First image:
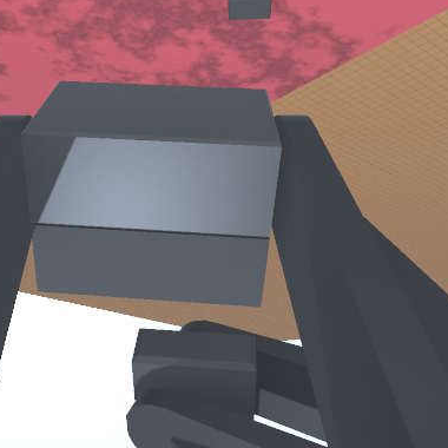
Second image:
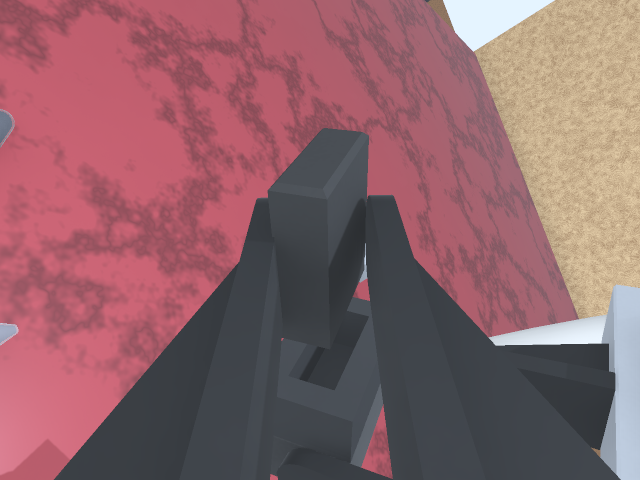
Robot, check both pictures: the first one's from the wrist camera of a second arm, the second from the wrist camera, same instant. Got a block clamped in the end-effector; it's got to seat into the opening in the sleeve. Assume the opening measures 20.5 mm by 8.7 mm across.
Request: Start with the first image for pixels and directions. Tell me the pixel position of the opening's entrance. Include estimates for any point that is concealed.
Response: [153, 257]
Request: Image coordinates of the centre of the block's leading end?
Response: [194, 345]
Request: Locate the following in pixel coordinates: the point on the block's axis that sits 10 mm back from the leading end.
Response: [195, 389]
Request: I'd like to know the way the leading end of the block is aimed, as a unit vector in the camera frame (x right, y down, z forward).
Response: [-0.05, -0.89, -0.46]
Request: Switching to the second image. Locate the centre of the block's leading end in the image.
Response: [326, 304]
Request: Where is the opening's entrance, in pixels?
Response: [331, 344]
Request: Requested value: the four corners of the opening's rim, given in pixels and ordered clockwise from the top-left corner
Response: [329, 306], [369, 316], [334, 390], [288, 376]
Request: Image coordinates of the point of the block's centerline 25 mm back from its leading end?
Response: [323, 163]
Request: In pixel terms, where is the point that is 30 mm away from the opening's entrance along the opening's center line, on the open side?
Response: [333, 204]
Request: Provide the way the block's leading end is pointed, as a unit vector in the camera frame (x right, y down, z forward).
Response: [0.03, 0.82, 0.57]
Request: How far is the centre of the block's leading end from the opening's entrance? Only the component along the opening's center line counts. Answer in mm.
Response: 15.4 mm
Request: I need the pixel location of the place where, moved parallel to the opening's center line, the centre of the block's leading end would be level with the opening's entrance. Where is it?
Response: [326, 371]
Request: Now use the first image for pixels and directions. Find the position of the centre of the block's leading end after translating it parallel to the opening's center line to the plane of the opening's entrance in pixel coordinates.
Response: [199, 267]
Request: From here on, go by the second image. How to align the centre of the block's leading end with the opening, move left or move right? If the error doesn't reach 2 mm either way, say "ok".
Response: ok
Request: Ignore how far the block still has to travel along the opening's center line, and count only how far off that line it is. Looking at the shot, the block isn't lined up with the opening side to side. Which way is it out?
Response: Left
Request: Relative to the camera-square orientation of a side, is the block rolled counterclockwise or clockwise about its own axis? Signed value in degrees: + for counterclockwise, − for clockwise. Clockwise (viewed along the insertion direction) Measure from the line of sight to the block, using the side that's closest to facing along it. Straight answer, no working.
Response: -19
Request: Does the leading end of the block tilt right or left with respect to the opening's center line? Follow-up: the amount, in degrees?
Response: Right, 1°
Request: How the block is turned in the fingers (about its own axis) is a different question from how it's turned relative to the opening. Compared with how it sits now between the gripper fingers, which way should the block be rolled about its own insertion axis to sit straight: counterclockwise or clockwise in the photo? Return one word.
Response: counterclockwise
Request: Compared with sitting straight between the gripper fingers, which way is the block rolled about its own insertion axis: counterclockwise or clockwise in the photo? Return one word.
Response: clockwise
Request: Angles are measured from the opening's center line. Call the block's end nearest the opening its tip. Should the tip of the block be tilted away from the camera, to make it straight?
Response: No
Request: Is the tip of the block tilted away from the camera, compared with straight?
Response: Yes
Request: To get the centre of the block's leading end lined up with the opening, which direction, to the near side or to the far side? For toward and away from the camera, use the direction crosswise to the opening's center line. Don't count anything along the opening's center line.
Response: Far side
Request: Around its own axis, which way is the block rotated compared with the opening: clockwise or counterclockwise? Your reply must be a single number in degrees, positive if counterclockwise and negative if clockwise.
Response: 3
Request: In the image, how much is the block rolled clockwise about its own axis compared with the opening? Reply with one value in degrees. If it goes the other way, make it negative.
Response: -3
